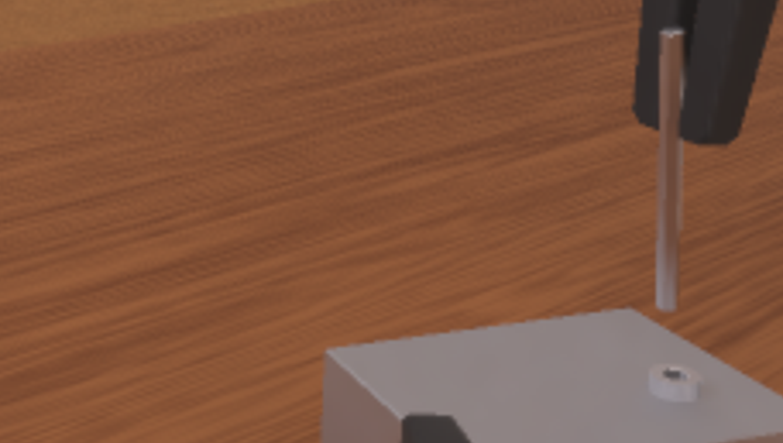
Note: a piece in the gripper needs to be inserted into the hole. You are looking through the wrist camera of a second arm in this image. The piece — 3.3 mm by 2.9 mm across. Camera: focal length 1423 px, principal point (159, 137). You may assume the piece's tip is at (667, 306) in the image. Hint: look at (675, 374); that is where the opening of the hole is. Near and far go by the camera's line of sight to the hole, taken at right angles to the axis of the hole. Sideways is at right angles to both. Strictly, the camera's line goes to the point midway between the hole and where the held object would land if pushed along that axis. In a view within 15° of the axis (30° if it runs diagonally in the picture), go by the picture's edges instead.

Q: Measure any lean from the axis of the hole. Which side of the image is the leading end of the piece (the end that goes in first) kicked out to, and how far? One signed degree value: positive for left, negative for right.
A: -4.1°
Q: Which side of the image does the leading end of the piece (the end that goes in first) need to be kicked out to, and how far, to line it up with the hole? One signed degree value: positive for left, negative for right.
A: 4.1°
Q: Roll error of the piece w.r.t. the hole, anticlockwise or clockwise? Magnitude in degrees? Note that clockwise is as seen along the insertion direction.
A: Unclear from this view: probably between 32.0° clockwise and 36.0° anticlockwise. A closer look or another angle would help.
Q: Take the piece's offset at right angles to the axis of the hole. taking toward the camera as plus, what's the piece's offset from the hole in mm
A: -2.7 mm
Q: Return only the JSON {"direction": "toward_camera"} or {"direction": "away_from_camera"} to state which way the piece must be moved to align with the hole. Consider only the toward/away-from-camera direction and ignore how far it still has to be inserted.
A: {"direction": "toward_camera"}
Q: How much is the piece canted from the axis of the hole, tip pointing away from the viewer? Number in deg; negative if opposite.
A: 10.9
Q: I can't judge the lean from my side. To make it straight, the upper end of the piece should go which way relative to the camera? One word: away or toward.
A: away
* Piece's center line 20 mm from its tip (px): (669, 186)
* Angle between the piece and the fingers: 16.2°
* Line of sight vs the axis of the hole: 66.8°
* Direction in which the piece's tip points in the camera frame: [0.13, 0.90, 0.41]
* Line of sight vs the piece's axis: 58.5°
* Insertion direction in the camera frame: [-0.01, 0.96, 0.27]
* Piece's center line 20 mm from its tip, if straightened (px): (681, 177)
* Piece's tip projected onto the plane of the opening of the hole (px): (660, 364)
